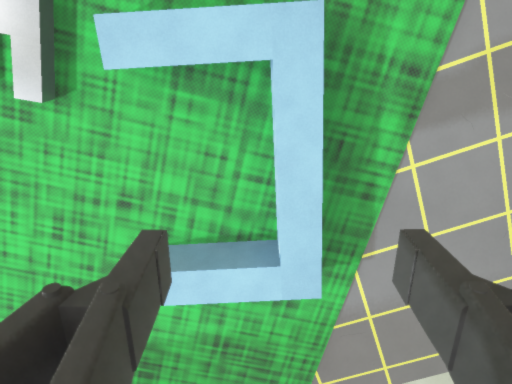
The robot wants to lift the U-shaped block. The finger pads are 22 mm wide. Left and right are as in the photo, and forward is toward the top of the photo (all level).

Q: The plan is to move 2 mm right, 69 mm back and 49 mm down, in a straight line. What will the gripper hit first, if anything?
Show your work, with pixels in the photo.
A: Path of the gripper's tip: [282, 256] to [277, 317]
Height above the table: 103 mm to 54 mm
Nothing is in the way.
Answer: Nothing

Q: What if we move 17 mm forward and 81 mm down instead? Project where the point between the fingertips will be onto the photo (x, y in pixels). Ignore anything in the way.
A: [273, 151]

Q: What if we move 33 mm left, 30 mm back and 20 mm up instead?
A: [190, 360]
